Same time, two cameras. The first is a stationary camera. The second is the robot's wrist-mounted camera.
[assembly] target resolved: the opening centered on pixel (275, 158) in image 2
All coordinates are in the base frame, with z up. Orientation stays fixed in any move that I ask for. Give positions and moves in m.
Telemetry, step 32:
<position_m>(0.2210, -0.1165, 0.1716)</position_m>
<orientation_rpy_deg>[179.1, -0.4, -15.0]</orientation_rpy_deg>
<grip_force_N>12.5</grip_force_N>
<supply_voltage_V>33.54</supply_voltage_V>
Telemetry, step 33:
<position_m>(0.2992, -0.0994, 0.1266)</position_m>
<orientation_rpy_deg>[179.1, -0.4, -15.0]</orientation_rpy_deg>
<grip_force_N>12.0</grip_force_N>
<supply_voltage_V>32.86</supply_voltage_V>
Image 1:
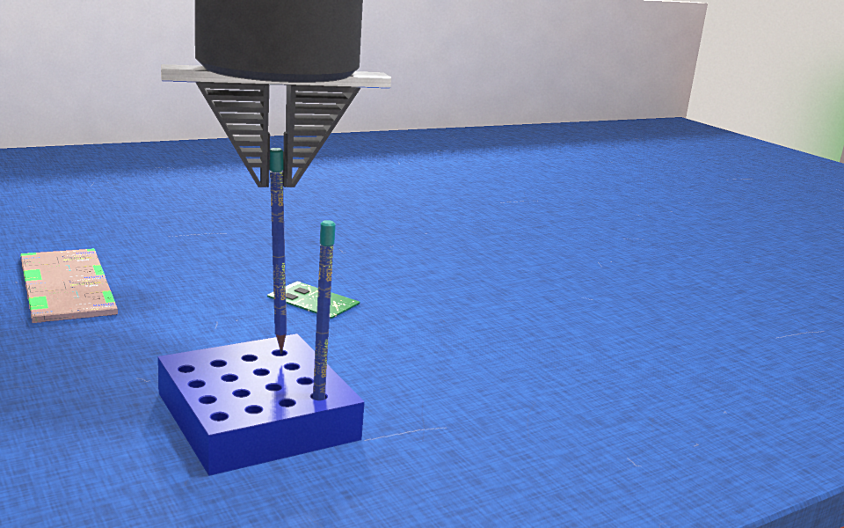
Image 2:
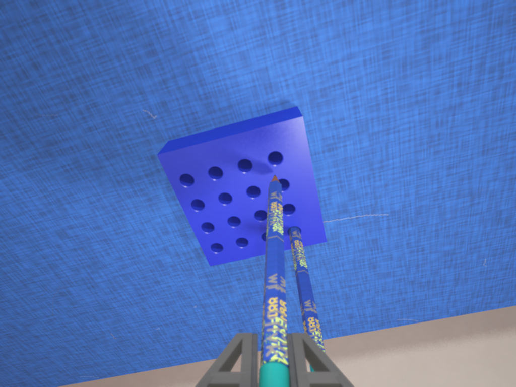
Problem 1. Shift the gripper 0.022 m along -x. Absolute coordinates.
(0.2772, -0.0994, 0.1266)
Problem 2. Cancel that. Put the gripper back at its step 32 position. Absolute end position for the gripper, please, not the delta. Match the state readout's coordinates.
(0.2210, -0.1165, 0.1716)
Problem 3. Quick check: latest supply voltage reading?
32.86 V
